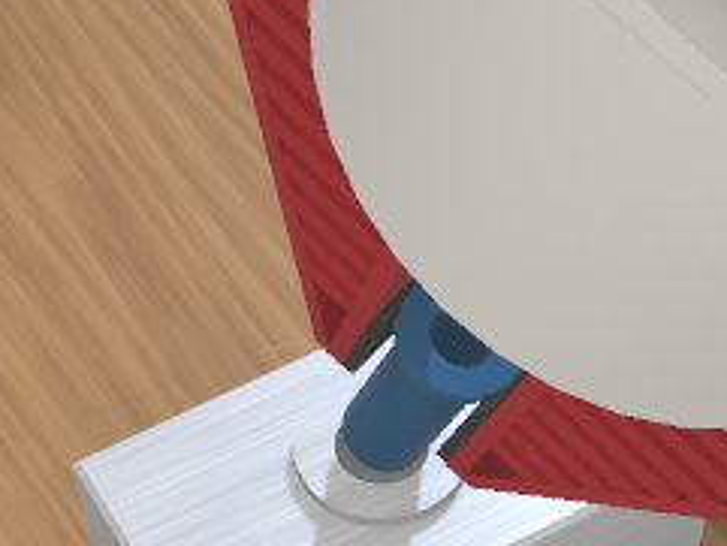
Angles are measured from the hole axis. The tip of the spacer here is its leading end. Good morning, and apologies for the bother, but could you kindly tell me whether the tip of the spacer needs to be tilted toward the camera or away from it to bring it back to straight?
Toward

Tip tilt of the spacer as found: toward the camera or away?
As found, the tip is tilted 16° away from the camera.

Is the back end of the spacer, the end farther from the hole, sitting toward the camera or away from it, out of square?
Toward the camera

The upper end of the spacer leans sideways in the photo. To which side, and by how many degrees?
Right, 17°

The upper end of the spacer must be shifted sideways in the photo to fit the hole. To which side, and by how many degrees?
Left, 17°

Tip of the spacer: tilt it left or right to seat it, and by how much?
Right by 17°
